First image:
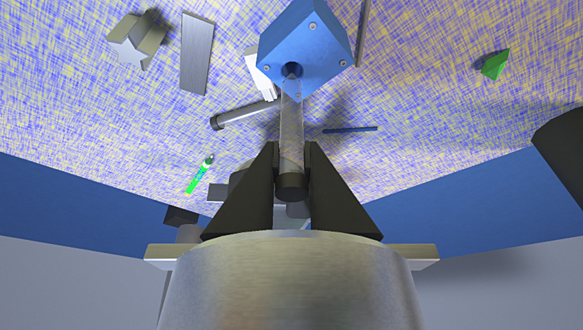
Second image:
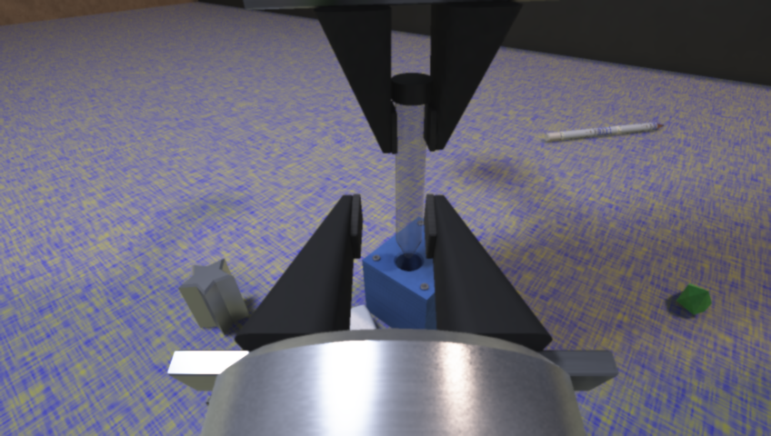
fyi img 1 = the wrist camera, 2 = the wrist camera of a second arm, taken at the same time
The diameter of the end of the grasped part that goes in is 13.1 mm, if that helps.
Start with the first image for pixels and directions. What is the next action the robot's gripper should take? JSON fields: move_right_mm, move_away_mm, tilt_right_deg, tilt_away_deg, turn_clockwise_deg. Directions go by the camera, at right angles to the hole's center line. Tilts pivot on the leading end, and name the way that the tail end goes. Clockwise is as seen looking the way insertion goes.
{"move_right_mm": 0.3, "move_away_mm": -0.2, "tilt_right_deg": 0, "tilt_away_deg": 0, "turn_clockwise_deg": 0}
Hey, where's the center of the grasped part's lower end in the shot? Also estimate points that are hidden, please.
[291, 75]
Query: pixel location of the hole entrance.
[292, 71]
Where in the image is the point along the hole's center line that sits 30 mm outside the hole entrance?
[292, 100]
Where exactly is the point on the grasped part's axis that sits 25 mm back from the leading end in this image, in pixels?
[291, 99]
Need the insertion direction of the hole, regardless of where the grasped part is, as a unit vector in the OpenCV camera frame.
[0.00, -0.81, 0.58]
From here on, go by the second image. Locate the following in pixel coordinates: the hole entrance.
[408, 260]
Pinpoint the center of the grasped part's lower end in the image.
[408, 256]
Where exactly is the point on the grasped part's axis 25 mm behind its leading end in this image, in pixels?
[409, 218]
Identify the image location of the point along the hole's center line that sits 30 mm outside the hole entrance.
[409, 215]
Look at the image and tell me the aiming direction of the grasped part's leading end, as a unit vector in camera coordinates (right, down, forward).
[0.01, 0.79, 0.62]
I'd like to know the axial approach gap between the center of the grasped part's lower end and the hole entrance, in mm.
3.4
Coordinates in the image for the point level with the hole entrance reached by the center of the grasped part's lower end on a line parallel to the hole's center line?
[408, 260]
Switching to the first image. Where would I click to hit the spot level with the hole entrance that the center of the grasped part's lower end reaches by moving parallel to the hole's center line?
[291, 72]
